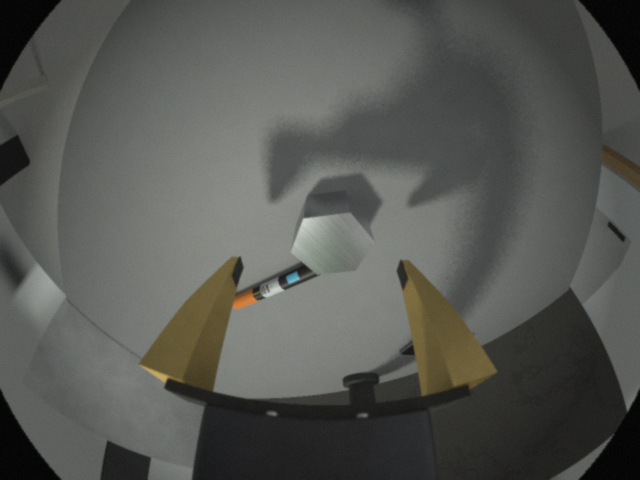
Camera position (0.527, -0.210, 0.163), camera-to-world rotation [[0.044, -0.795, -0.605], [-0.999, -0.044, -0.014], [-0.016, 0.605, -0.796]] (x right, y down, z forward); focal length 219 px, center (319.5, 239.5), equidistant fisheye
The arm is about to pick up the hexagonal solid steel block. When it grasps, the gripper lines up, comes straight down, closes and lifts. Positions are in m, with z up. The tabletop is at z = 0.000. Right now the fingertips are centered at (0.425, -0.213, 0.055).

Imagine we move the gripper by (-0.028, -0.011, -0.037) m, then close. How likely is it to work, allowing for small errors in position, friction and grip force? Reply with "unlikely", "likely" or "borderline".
unlikely

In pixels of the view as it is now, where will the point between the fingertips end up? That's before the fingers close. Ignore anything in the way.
(331, 258)

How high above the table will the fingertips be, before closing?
0.018 m

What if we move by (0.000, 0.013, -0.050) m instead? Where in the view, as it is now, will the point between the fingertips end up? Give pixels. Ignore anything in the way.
(306, 223)

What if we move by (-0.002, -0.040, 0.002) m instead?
(377, 270)

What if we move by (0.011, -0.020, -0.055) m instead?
(345, 210)
